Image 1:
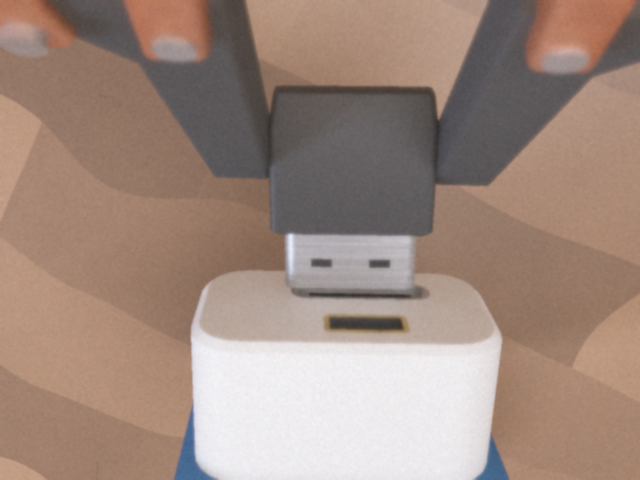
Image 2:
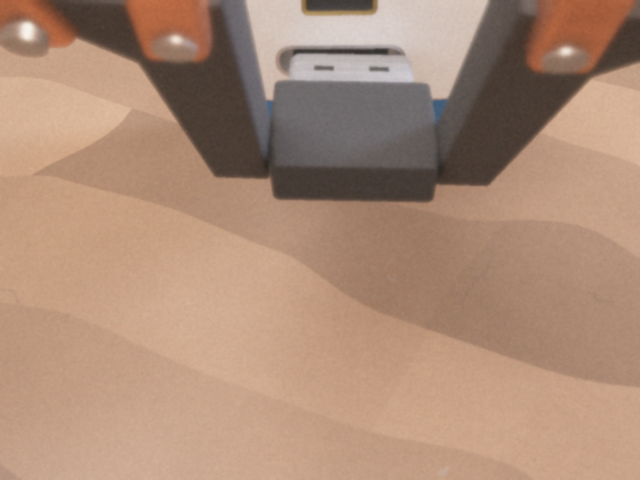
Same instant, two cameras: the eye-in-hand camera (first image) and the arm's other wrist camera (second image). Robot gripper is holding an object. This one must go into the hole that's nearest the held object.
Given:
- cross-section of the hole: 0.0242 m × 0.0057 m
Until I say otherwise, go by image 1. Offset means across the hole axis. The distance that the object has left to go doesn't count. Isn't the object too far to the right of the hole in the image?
No
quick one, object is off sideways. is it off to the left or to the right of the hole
to the left
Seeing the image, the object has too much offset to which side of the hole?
The left
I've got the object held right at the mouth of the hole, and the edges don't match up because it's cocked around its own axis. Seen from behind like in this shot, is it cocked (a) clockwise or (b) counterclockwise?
a
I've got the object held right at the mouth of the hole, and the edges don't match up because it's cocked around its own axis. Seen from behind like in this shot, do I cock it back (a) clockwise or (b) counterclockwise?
b
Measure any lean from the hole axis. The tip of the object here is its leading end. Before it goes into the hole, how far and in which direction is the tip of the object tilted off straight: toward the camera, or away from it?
2° away from the camera
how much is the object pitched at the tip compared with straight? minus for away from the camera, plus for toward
-2°
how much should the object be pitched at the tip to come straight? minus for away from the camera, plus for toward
+2°
